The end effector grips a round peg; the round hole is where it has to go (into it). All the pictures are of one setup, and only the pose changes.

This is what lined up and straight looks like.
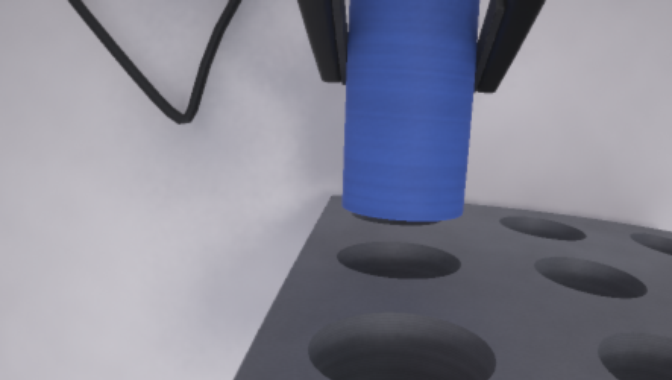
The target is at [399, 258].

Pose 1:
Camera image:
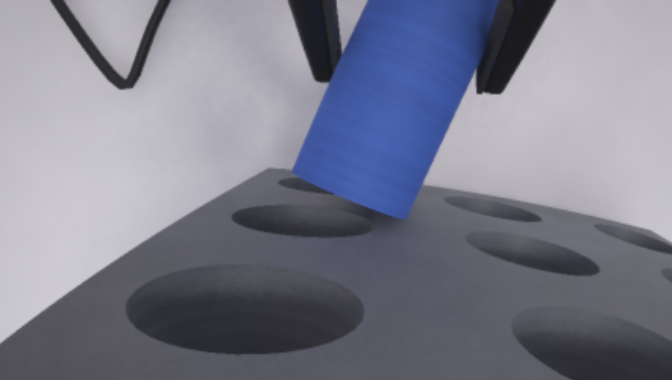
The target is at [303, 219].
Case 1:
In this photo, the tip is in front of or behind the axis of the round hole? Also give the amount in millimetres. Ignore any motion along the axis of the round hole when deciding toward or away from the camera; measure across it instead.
13 mm behind

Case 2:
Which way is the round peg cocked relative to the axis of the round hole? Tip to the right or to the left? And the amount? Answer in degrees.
16.9° left

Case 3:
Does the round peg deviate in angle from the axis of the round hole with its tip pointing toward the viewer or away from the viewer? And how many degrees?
3.8° toward

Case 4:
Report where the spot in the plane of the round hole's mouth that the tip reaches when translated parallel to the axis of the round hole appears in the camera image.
[347, 212]

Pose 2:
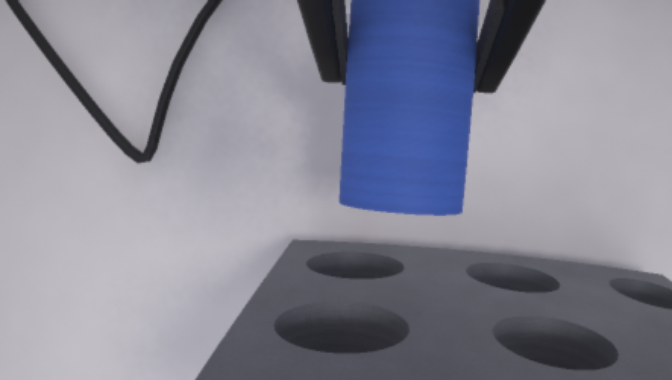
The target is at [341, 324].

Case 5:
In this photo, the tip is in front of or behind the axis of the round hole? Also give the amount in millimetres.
14 mm behind

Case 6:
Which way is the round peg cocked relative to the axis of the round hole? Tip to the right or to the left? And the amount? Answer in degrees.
0.6° left

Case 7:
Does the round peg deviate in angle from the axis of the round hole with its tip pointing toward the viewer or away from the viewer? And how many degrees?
2.8° toward

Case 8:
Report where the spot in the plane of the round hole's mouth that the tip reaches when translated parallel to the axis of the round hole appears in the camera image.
[393, 307]

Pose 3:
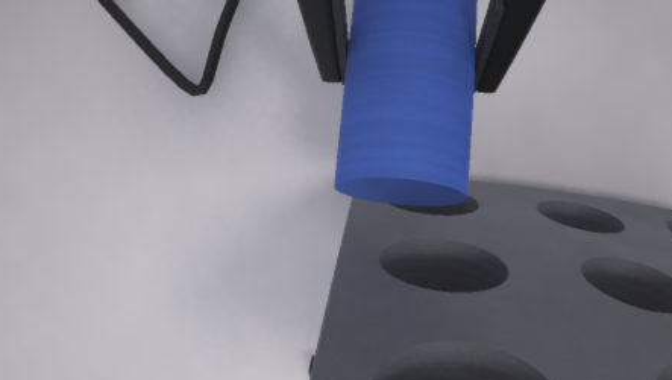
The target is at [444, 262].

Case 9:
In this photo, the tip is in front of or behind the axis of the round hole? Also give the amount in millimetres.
4 mm in front

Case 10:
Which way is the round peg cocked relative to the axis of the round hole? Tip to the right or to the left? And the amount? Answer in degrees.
0.3° right

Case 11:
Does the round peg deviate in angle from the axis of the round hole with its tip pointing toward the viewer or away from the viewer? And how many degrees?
28.0° toward

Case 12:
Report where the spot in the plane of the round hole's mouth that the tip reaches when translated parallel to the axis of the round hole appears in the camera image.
[395, 263]

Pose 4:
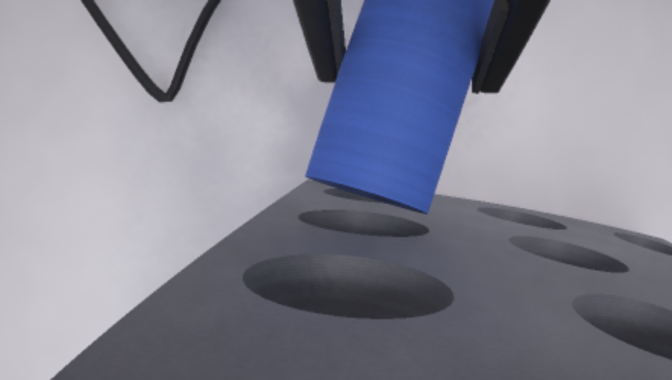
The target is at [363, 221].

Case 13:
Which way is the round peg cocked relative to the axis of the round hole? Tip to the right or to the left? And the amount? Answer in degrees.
10.9° left

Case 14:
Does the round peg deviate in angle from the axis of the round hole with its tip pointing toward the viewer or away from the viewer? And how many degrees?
9.9° toward

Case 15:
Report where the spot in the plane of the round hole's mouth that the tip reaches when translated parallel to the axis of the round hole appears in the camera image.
[363, 223]

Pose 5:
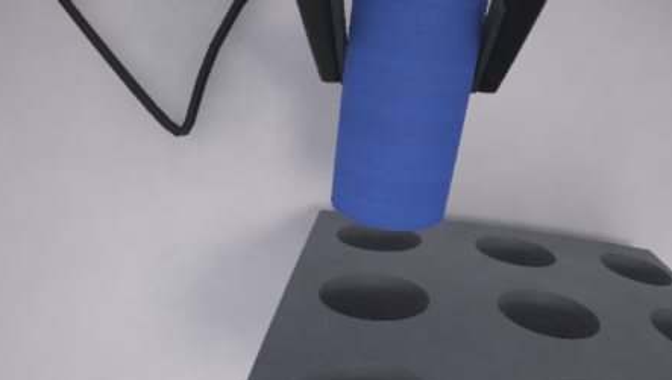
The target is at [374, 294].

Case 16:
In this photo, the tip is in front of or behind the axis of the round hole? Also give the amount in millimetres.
2 mm in front

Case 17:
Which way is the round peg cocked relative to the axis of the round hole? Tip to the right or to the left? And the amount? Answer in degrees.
3.6° left

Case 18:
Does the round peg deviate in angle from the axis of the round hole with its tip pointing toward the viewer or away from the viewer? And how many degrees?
9.4° away

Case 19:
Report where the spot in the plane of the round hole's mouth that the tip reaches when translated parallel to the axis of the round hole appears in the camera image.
[379, 298]

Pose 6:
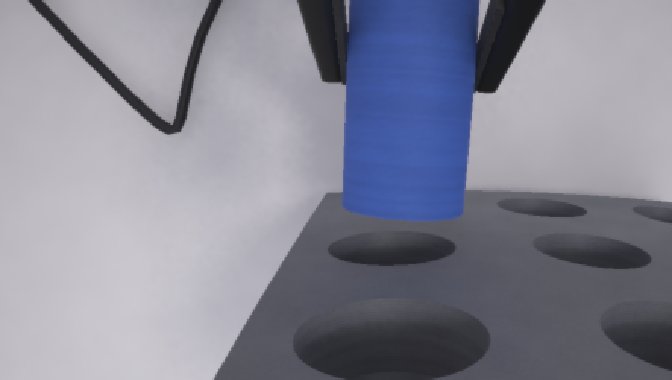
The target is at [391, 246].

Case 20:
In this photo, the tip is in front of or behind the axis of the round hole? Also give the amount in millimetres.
3 mm behind

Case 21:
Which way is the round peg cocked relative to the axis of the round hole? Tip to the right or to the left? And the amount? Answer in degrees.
4.7° left

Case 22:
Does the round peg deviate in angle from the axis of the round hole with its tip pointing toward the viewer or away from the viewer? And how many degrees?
0.1° away

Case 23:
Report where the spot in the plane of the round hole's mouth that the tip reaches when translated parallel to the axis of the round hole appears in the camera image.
[403, 243]

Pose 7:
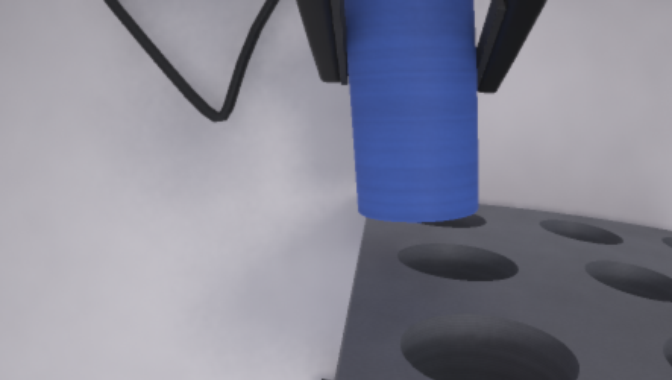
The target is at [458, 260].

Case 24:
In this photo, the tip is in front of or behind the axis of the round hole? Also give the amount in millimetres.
3 mm in front

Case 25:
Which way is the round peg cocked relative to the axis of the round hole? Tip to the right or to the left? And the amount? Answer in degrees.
5.7° right

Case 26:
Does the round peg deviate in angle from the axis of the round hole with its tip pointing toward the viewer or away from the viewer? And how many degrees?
1.6° away

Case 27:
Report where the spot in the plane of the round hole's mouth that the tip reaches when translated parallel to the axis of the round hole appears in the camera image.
[414, 258]
